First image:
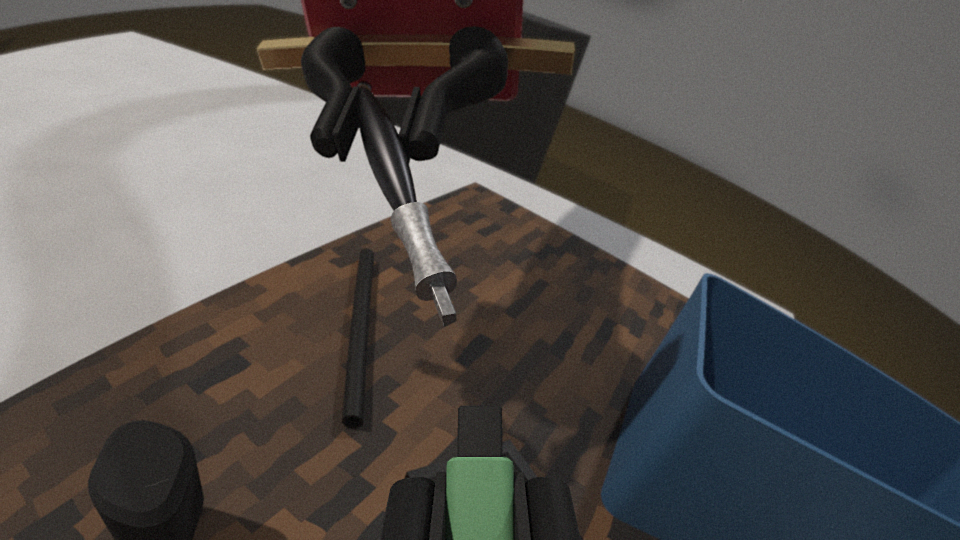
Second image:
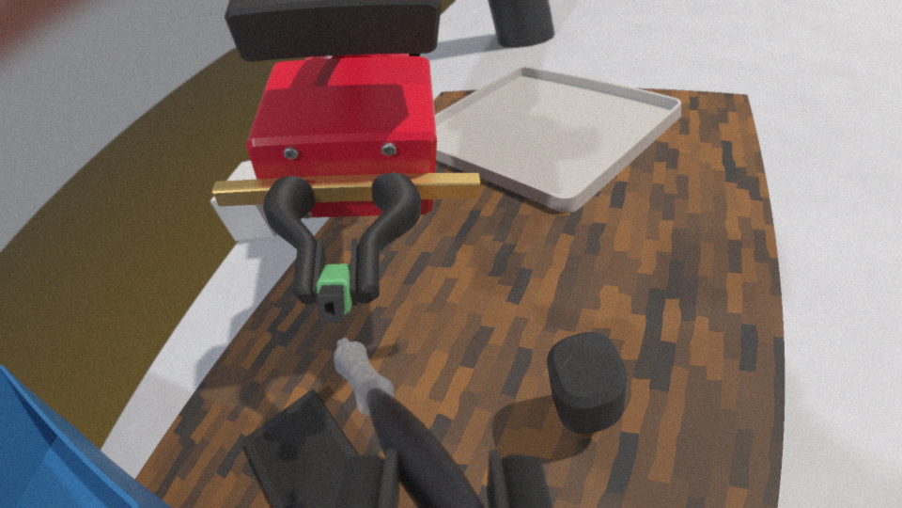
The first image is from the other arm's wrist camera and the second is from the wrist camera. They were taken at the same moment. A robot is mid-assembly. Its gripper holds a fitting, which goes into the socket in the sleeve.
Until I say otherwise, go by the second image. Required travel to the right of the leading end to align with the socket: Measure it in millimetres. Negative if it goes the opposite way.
-5.8
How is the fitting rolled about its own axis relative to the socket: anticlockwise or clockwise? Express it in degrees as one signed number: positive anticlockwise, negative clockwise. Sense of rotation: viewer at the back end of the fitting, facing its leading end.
0.0
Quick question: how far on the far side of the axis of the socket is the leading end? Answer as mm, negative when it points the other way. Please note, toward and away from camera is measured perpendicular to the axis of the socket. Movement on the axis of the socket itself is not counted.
0.3
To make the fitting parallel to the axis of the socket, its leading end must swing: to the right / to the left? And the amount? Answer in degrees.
Right, 19.6°
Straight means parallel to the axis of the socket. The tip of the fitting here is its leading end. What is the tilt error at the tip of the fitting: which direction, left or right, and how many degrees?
Left, 19.6°
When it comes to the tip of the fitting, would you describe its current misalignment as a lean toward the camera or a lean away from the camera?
Away
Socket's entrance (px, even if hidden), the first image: (480, 413)
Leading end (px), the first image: (449, 319)
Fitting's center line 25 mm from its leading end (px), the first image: (409, 217)
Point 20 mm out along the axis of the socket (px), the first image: (480, 304)
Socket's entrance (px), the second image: (329, 309)
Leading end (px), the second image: (342, 346)
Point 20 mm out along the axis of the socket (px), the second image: (319, 342)
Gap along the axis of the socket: 18.1 mm
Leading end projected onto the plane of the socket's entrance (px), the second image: (349, 316)
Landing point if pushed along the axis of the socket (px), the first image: (446, 416)
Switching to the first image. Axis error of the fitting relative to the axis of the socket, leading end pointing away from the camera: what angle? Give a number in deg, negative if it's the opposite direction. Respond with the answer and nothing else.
0.2
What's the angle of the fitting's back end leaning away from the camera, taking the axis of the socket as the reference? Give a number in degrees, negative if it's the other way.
-0.2
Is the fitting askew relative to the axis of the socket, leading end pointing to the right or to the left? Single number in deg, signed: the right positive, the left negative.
21.1
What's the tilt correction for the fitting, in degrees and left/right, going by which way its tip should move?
21.1° left
